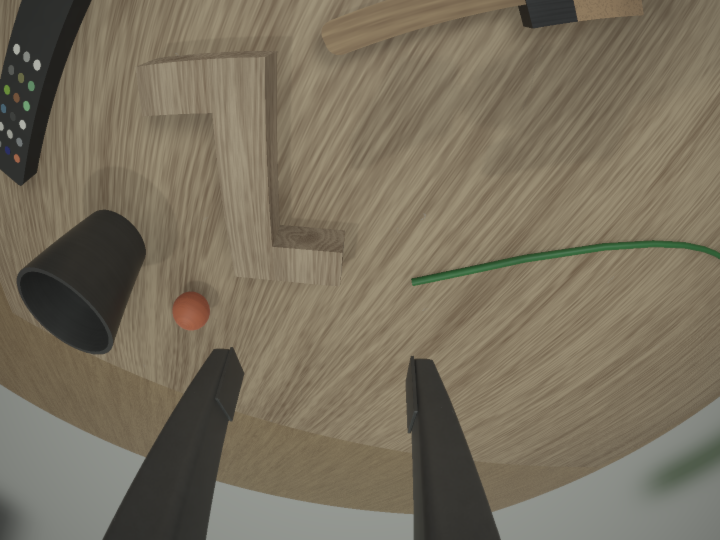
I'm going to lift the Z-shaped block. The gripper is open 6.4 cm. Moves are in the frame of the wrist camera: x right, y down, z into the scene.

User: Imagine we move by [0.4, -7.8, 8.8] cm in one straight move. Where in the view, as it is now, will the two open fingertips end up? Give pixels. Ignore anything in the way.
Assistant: [291, 200] and [395, 202]

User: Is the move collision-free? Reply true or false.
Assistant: false

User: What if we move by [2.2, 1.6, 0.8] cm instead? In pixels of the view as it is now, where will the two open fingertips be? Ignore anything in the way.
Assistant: [298, 396] and [456, 399]

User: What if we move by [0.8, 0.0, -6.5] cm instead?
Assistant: [179, 432] and [485, 450]

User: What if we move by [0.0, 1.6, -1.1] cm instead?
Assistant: [233, 409] and [410, 420]

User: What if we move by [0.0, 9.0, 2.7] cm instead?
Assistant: [271, 507] and [394, 514]
